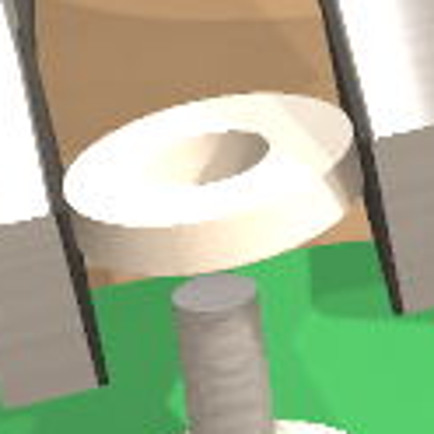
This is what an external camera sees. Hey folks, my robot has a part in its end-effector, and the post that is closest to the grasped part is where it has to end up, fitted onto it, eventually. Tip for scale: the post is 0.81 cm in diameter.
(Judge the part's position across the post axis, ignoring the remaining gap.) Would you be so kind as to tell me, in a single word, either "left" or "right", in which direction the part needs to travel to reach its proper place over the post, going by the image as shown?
left
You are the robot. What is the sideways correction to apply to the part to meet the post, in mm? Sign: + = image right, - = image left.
-1.4 mm
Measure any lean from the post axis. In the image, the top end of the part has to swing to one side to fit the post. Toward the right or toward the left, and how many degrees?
Toward the right, 5°
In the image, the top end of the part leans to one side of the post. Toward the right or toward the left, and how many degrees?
Toward the left, 5°
